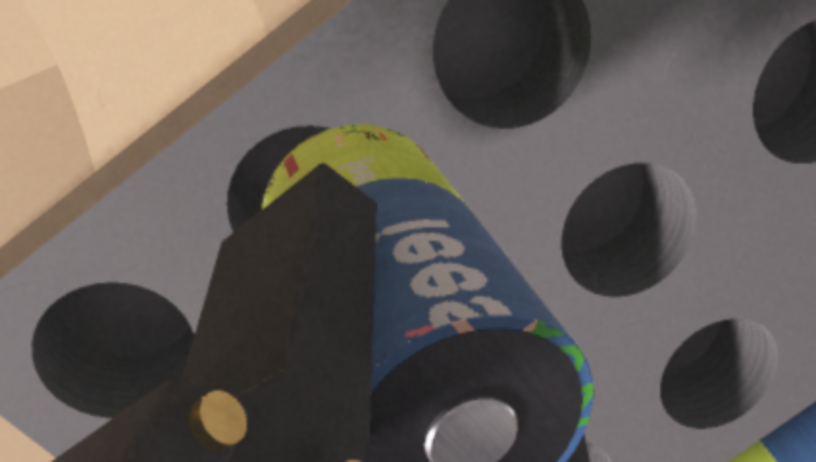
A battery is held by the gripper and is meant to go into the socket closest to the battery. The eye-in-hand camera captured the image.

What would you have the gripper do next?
Tilt the battery's back end 3.1° to the left and 7.0° nearer to the camera, pivoting on its tip. Shift the battery 7.9 mm to the left and 6.1 mm further from the camera. Then push it straight in.
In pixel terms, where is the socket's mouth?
(309, 204)
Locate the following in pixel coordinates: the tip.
(353, 210)
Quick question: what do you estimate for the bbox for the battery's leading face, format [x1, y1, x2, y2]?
[261, 123, 440, 288]
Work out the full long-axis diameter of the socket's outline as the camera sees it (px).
162
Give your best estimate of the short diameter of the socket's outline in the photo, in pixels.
151
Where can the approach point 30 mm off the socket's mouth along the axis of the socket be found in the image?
(324, 261)
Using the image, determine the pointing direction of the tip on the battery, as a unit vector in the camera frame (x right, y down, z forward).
[-0.29, -0.50, 0.82]
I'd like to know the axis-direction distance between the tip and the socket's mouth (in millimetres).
26.2
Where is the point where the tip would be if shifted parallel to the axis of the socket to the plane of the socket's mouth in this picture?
(336, 166)
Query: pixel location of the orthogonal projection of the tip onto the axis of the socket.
(322, 253)
